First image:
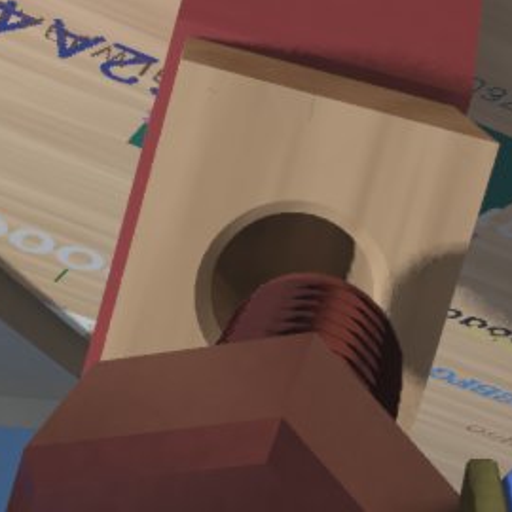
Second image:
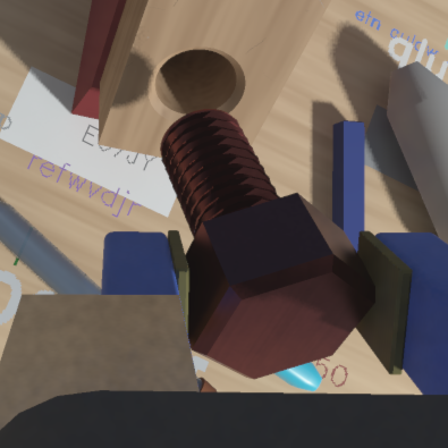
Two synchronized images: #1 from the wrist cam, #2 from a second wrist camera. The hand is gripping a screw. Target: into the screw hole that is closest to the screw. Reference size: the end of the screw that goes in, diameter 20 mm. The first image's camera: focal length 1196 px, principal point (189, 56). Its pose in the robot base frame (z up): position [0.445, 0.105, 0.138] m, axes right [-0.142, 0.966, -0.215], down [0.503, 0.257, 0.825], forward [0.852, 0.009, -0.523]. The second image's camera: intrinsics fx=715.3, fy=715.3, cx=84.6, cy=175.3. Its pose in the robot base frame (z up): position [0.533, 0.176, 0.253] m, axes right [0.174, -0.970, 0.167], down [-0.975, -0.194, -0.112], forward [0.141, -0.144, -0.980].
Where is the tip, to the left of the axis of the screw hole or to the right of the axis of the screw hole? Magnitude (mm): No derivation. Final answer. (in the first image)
Right, 1 mm
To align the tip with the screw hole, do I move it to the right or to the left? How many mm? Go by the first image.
Left, 1 mm
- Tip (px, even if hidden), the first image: (313, 356)
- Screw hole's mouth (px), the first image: (292, 296)
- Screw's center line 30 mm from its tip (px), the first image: (263, 490)
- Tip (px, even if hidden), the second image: (199, 140)
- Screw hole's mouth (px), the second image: (196, 87)
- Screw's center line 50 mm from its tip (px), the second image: (280, 310)
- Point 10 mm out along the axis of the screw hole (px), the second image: (199, 112)
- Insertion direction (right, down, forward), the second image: [0.03, -0.69, 0.72]
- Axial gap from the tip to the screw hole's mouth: 20 mm
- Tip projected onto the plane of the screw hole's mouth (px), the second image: (192, 87)
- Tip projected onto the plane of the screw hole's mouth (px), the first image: (300, 296)
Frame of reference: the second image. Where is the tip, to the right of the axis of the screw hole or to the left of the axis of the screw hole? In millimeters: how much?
Left, 1 mm
